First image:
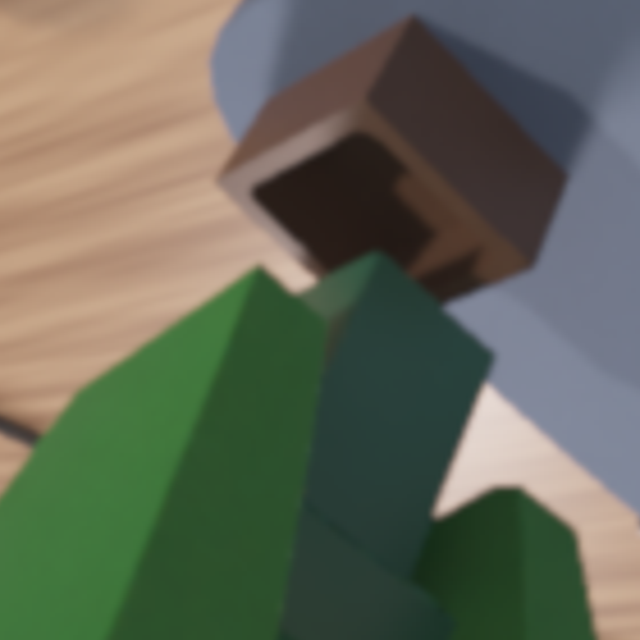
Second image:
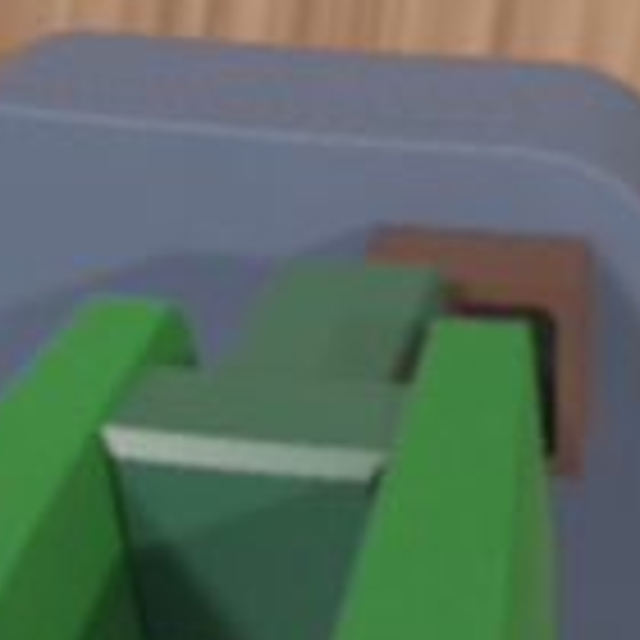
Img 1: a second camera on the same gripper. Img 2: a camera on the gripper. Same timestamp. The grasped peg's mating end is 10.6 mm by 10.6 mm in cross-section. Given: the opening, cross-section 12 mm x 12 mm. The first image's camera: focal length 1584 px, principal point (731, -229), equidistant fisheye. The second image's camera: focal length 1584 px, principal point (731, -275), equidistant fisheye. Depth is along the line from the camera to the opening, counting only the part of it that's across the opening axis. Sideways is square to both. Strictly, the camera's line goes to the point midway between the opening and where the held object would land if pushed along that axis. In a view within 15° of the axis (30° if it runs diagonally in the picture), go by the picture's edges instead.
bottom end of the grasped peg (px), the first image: (387, 330)
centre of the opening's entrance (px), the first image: (368, 226)
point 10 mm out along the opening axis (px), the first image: (308, 345)
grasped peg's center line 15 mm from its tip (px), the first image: (301, 515)
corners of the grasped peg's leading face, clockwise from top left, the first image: (278, 301), (380, 249), (501, 358), (394, 401)
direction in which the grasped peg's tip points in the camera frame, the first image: [0.18, -0.47, 0.87]
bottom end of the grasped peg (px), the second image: (364, 332)
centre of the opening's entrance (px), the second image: (466, 380)
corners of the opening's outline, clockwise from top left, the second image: (372, 293), (557, 306), (558, 461), (381, 448)
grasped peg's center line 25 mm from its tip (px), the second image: (263, 553)
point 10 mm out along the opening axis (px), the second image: (441, 459)
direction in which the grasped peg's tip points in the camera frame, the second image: [0.00, -0.11, 0.99]
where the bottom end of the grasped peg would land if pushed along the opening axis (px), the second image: (370, 320)
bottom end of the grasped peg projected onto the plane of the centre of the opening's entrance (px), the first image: (396, 310)

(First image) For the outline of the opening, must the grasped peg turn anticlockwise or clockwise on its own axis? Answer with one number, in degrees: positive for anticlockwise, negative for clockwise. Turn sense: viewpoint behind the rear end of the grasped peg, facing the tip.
-2

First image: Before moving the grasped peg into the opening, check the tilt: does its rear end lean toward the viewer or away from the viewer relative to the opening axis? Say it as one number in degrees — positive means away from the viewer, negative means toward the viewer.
0

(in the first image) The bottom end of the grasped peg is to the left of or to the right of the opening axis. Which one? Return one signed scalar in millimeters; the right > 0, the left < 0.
4

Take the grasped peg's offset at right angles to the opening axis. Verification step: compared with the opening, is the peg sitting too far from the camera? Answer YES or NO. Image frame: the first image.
YES

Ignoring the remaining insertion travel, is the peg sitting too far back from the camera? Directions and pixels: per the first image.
Yes.
